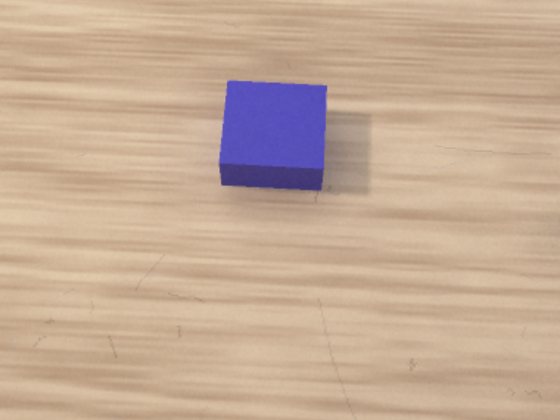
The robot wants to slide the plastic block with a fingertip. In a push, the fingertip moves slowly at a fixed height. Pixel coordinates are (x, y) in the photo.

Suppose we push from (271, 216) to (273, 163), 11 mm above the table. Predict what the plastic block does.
It slides along with almost no turn.
